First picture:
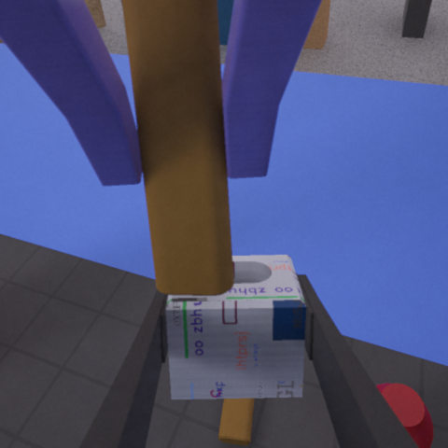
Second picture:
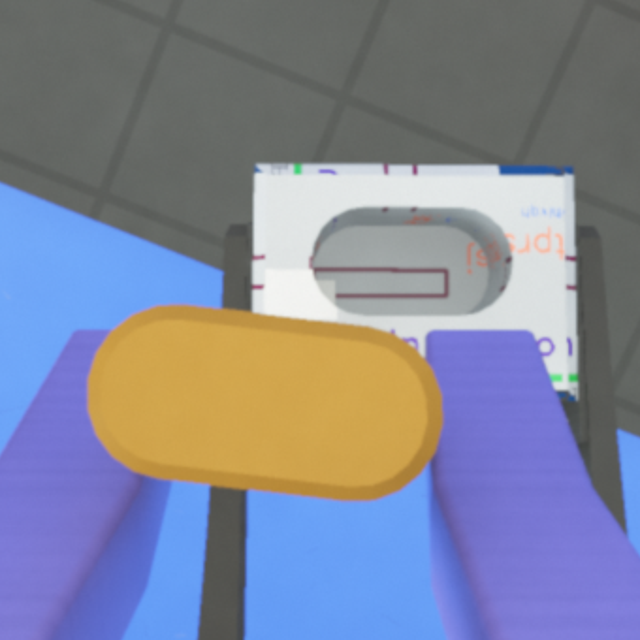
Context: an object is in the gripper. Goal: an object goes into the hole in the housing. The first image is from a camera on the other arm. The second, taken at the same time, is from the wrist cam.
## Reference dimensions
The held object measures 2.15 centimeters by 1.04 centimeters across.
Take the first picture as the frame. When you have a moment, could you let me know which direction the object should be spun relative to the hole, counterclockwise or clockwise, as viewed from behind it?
Counterclockwise

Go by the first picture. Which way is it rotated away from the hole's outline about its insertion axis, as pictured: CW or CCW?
CW
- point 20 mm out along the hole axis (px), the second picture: (424, 248)

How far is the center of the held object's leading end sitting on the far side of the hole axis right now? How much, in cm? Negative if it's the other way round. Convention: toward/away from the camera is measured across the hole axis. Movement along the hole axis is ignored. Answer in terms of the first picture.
-1.36

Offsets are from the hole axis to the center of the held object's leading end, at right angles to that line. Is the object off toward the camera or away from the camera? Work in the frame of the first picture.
toward the camera
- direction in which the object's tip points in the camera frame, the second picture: [0.00, 0.16, 0.99]
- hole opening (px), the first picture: (232, 272)

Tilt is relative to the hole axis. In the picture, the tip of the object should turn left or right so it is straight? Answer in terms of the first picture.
left

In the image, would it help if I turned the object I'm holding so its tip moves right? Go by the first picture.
No

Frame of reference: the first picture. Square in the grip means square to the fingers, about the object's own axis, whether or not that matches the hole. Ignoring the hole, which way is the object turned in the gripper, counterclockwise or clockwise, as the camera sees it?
It's turned clockwise in the gripper.

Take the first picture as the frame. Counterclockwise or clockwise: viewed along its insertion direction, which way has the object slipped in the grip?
It has slipped clockwise in the grip.
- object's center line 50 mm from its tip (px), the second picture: (292, 391)
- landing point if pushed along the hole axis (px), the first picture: (195, 299)
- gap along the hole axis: 0.40 cm
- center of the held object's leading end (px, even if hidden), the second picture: (321, 380)
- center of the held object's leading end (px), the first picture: (195, 286)

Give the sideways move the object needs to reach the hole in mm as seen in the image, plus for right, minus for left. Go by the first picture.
+11.0 mm

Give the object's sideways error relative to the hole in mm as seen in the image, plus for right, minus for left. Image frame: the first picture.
-11.0 mm
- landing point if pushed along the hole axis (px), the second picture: (321, 380)
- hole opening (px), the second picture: (412, 260)
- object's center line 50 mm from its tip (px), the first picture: (178, 105)
